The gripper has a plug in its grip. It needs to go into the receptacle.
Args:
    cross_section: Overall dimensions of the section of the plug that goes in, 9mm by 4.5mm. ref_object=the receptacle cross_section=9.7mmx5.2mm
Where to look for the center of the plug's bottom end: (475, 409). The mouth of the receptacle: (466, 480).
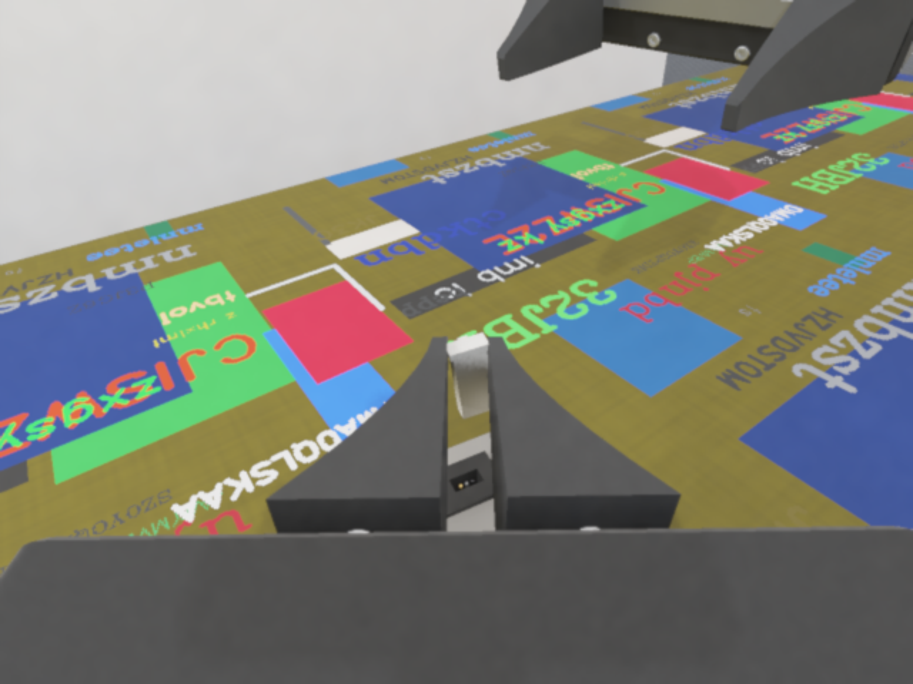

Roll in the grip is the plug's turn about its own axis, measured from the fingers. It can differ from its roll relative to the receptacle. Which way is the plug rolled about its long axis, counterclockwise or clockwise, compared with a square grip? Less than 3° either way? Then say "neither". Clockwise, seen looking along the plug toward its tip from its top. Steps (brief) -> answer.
Across its tip, its midline runs from (460, 414) to (490, 404)
Square in the fingers, that would run from (459, 410) to (492, 408)
So it's rolled about 19° counterclockwise
Answer: Counterclockwise
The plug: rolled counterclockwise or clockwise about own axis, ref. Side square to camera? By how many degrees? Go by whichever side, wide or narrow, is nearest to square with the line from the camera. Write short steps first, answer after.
Across its tip, its midline runs from (460, 414) to (490, 404)
Square to the camera, that would run from (459, 411) to (491, 407)
So it's rolled about 14° counterclockwise
Answer: Counterclockwise, 14°
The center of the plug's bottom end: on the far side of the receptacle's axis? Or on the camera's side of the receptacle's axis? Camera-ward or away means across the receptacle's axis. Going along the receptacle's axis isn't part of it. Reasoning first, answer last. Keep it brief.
Tip at (475, 409), receptacle at (466, 480)
Gap along the axis ≈ 28.0 mm
Pushed straight in, it lands at (478, 474)
Its miss has a component of 4.7 px away from the camera
Scale that way ≈ 2.62 px/mm
Offset = 4.7 / 2.62 = 1.8 mm
Answer: Far side
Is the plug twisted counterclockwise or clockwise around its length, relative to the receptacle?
Clockwise
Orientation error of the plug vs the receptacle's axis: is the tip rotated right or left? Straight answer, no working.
Right
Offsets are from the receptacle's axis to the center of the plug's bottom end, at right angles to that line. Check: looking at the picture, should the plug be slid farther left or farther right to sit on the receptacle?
Farther left
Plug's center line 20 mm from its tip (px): (468, 354)
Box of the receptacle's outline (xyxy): [448, 468, 484, 492]
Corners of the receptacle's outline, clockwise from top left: (448, 480), (476, 468), (484, 480), (455, 492)
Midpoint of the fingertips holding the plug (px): (467, 348)
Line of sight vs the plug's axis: 45°
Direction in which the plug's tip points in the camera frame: [0.12, 0.79, 0.60]
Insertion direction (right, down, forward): [0.05, 0.80, 0.59]
